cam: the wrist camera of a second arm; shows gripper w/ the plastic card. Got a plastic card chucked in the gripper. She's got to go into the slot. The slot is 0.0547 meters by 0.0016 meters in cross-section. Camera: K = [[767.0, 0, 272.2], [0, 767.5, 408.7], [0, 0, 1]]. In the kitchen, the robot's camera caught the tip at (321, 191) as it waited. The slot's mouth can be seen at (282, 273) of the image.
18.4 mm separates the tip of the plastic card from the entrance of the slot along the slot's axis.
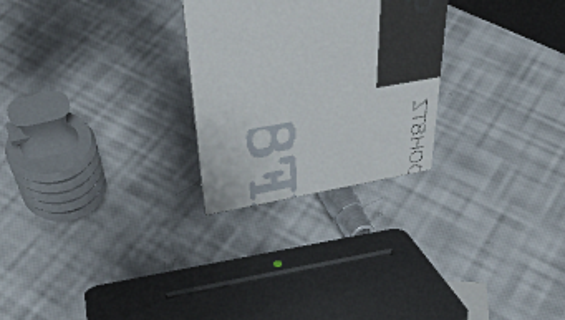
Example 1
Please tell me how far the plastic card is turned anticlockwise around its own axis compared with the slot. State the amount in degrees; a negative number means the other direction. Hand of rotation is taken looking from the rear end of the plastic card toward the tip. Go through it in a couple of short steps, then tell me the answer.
Across its tip, its midline runs from (211, 213) to (424, 170)
Matched to the slot, that would run from (208, 208) to (429, 175)
So it's rolled about 6° anticlockwise
Answer: 6
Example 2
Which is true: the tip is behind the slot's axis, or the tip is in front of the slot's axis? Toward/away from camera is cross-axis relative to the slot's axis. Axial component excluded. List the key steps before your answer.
Tip at (321, 191), slot at (282, 273)
Gap along the axis ≈ 18.4 mm
Pushed straight in, it lands at (324, 263)
Its miss has a component of 7.4 px away from the viewer
Scale that way ≈ 2.22 px/mm
Offset = 7.4 / 2.22 = 3.3 mm
Answer: Behind
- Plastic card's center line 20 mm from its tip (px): (321, 100)
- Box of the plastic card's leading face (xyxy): [211, 169, 425, 214]
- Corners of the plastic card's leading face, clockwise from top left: (211, 212), (423, 169), (425, 171), (212, 214)
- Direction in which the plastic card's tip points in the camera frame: [0.04, 0.75, 0.66]
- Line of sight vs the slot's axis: 59°
